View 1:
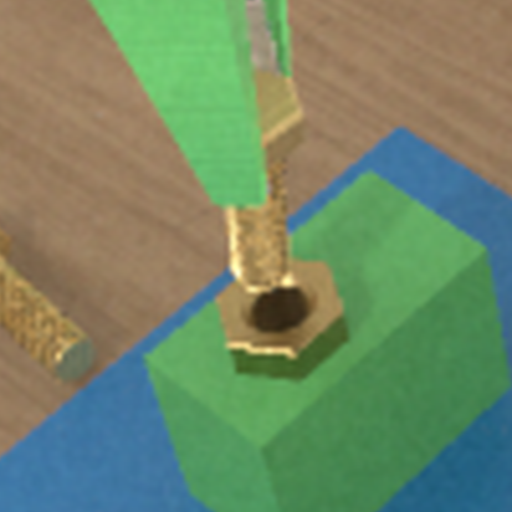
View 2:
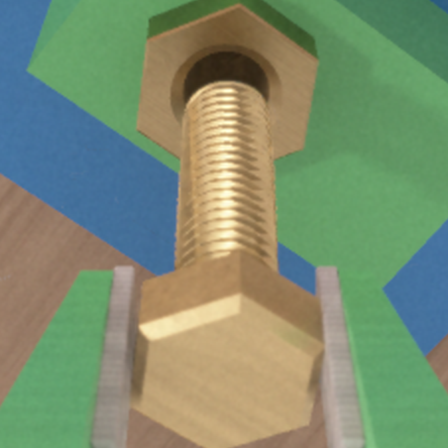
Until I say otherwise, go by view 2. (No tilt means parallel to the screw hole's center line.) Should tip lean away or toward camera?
away
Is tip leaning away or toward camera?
toward
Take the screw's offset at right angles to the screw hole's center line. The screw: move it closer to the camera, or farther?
Farther
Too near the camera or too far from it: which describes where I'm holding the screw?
Too near the camera.
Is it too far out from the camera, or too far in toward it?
Too far in toward the camera, 1.8 mm.
